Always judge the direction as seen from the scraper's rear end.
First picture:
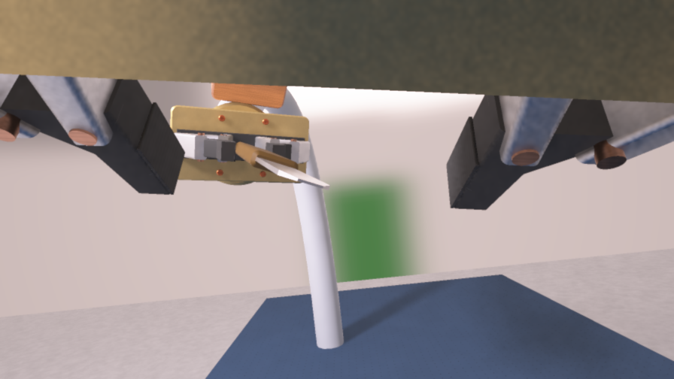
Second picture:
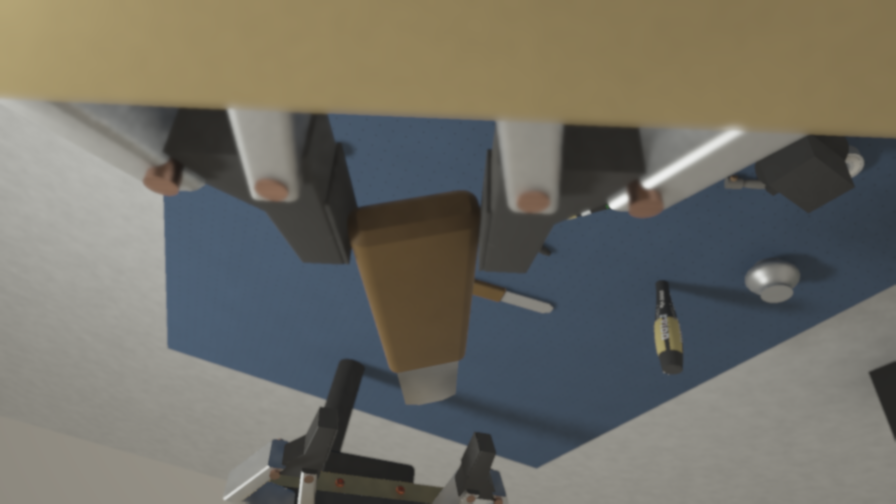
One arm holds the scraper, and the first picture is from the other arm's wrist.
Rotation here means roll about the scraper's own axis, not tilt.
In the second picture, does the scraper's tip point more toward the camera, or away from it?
away

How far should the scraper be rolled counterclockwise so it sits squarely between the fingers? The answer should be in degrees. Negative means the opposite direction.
-14.6
